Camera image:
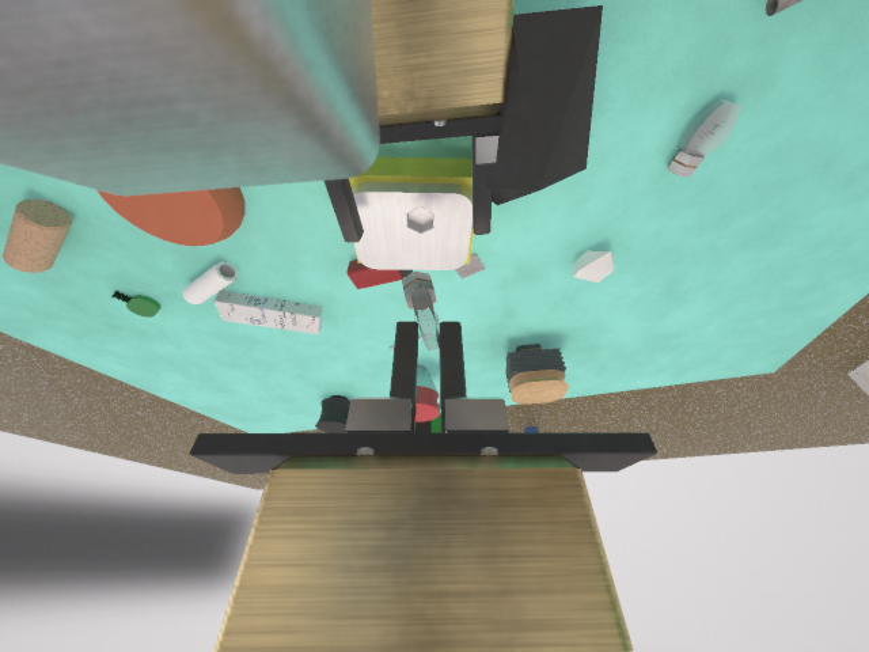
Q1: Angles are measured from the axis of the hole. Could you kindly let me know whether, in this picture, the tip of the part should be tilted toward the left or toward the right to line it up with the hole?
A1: The tip should be tilted toward the right.

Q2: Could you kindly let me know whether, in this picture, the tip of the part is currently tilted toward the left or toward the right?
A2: The tip is tilted toward the left.

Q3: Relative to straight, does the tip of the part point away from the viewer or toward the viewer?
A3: away

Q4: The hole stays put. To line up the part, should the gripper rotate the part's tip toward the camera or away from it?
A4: Rotate the tip 3° toward the camera.

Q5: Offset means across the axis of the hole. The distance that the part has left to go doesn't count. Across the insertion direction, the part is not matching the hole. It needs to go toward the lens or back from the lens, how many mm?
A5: Back from the lens, 2.6 mm.

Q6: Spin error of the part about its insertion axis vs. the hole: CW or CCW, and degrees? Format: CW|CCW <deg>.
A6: CCW 8

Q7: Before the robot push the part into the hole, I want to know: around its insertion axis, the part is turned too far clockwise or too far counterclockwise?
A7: Too far counterclockwise

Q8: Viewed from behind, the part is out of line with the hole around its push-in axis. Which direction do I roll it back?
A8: Clockwise
